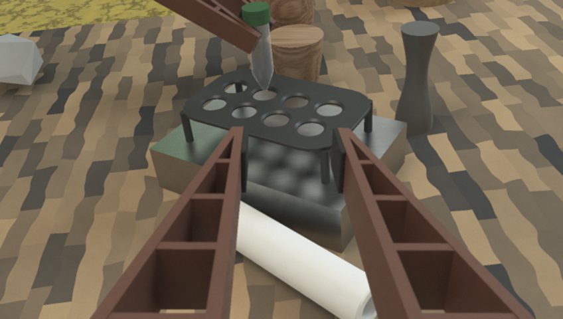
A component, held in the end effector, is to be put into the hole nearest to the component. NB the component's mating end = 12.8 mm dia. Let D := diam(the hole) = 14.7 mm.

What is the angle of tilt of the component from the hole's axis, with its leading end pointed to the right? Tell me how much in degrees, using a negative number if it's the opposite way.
0

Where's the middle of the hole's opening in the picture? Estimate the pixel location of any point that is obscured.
(264, 93)

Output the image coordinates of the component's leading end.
(264, 89)

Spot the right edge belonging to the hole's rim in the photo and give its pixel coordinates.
(276, 91)

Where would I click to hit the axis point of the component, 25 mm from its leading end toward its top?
(260, 50)

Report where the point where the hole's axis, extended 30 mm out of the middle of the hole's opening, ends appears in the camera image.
(259, 47)

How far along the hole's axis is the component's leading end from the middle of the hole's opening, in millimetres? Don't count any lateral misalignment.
2.7 mm

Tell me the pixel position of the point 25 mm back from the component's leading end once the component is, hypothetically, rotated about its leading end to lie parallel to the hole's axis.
(260, 50)

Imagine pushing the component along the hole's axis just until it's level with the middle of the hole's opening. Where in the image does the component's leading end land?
(265, 93)
